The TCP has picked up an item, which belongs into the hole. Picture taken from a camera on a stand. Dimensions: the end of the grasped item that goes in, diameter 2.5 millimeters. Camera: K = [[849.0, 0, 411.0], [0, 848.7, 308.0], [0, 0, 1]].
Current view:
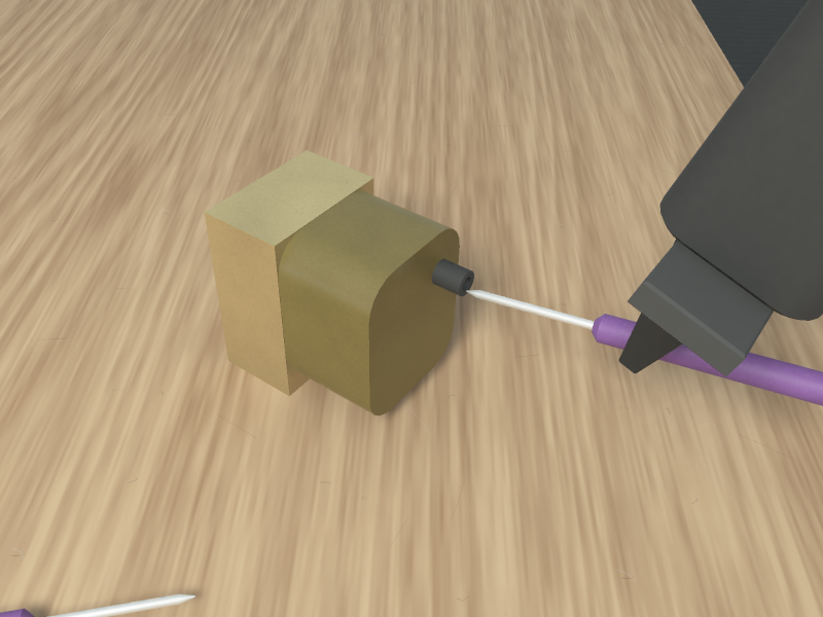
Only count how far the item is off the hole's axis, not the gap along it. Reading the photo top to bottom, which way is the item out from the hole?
Toward the bottom
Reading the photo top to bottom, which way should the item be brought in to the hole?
Toward the top
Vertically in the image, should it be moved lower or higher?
Higher
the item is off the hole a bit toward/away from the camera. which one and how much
away, 1.6 mm
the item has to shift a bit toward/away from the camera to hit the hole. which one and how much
toward, 1.6 mm
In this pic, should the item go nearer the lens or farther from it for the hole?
Nearer
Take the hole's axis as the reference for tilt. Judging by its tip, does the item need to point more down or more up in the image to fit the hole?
up
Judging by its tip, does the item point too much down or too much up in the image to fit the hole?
down
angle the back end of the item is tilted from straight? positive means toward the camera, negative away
-3°
